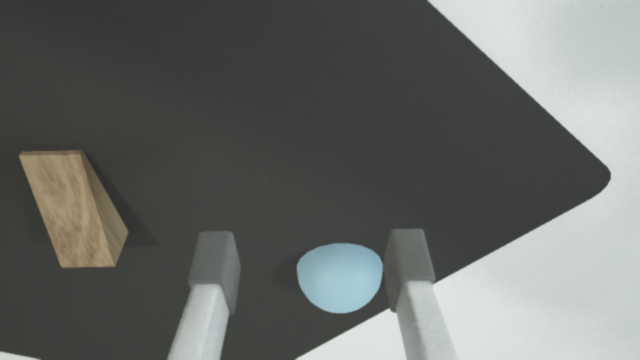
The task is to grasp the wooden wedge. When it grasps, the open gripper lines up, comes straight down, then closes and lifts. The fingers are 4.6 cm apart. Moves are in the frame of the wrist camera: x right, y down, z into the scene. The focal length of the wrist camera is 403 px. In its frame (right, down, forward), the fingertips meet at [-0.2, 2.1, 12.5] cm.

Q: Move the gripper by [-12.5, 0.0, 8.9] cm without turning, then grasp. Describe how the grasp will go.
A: It's held firmly, and lifts cleanly.
